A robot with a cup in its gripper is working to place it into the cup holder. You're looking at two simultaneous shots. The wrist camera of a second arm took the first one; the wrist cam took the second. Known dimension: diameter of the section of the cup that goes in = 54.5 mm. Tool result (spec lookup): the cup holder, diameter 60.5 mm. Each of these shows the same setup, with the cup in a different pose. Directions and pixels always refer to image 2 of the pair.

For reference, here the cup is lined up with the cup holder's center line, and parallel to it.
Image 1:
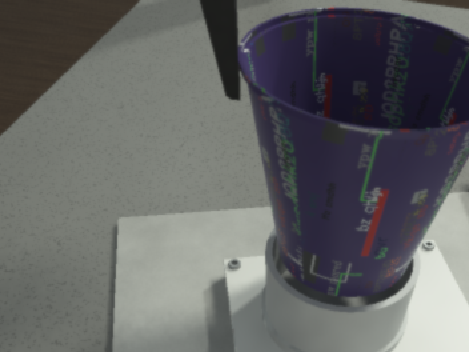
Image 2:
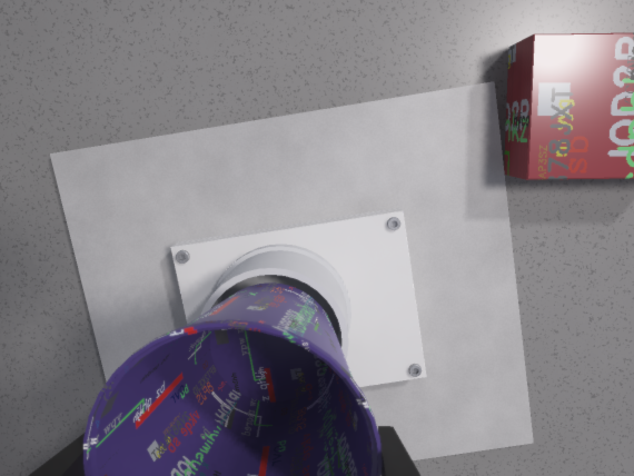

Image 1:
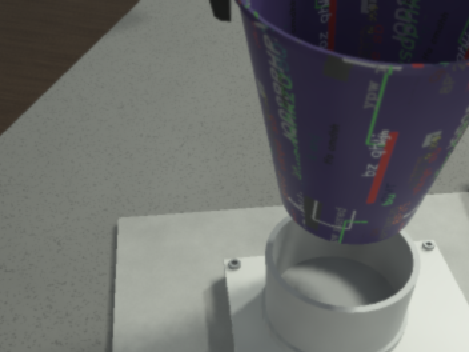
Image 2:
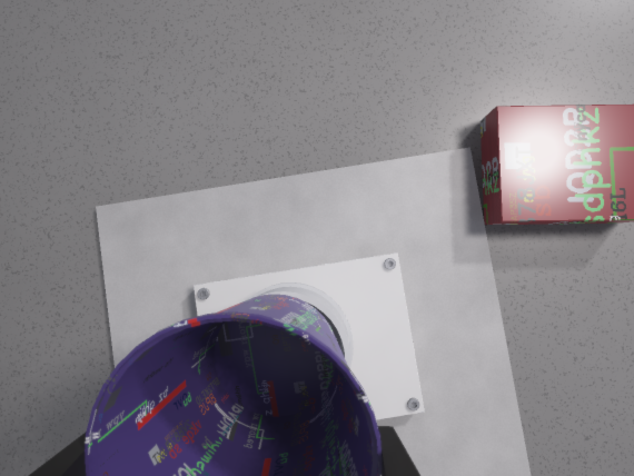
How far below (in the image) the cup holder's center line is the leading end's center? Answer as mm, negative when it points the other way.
-7.7
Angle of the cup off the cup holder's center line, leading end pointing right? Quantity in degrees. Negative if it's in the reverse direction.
1
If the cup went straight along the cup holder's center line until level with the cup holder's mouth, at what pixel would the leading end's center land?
[282, 344]
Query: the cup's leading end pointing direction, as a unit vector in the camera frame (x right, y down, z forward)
[0.02, -0.06, 1.00]

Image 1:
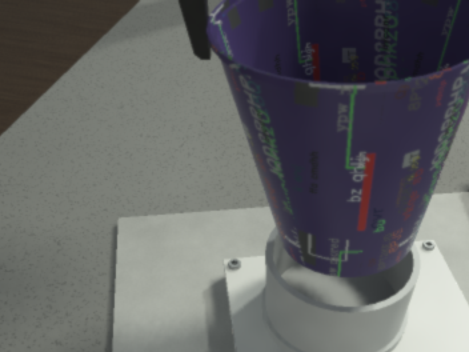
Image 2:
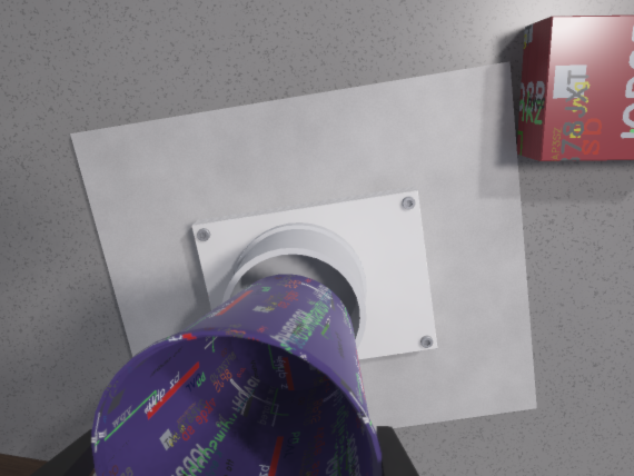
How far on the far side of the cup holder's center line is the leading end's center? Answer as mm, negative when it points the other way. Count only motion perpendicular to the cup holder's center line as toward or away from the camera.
1.0
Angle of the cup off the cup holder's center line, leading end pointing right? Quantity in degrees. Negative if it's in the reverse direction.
6
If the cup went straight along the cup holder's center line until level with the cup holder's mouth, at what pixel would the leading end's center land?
[293, 319]
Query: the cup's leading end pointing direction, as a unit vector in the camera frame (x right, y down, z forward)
[0.10, -0.22, 0.97]

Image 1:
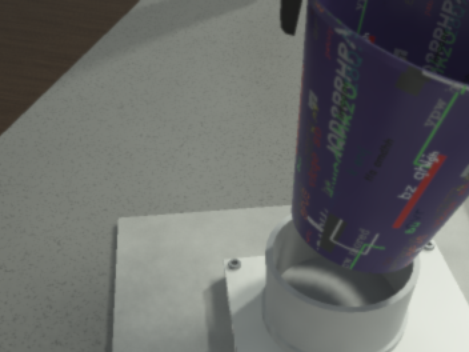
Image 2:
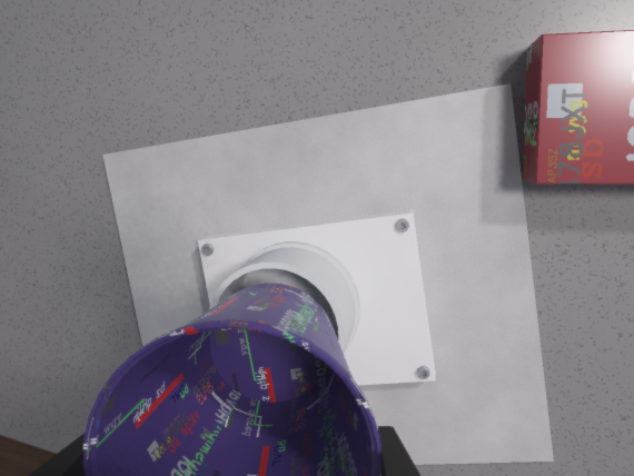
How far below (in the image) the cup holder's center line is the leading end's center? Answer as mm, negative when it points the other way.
-1.0
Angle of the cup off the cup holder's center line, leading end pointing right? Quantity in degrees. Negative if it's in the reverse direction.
-10
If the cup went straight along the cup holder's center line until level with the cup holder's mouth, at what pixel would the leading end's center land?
[282, 330]
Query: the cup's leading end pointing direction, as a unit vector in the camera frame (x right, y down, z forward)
[0.00, -0.15, 0.99]
